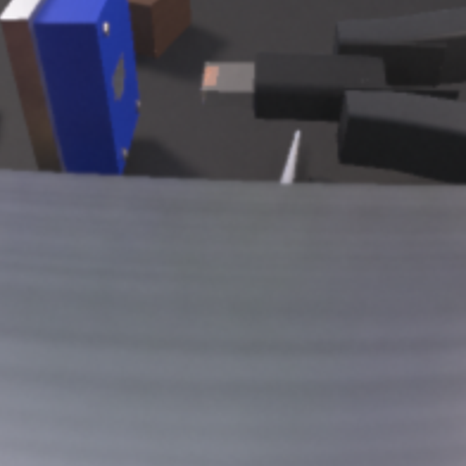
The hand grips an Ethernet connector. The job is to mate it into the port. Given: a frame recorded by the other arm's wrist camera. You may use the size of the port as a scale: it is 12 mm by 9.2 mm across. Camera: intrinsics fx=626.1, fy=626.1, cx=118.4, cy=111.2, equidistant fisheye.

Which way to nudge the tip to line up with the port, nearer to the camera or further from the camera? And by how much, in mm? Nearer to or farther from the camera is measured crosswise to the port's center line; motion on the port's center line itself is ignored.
Can't tell exactly from this view: probably between 4.0 mm nearer and 10.0 mm further. A closer look or another angle would help.
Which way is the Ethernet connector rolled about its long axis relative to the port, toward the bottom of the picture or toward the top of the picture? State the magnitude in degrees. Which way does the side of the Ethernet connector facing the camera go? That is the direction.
Hard to tell from this view: somewhere between 7° up and 21° down. A closer look or another angle would help.
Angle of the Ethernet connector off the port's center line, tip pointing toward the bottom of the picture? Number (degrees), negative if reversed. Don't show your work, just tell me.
0
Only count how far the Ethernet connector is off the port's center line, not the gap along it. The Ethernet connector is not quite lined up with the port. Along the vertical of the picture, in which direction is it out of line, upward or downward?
Downward
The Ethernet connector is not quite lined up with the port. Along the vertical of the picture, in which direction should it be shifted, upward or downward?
Upward
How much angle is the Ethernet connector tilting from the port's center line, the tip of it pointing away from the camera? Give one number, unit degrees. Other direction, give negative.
+3
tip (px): (204,84)
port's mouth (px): (118,77)
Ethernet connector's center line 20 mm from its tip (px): (272,86)
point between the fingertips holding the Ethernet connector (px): (338,90)
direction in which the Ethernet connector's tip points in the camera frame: [-0.96, -0.04, 0.27]
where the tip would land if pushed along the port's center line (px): (119,81)
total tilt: 3°
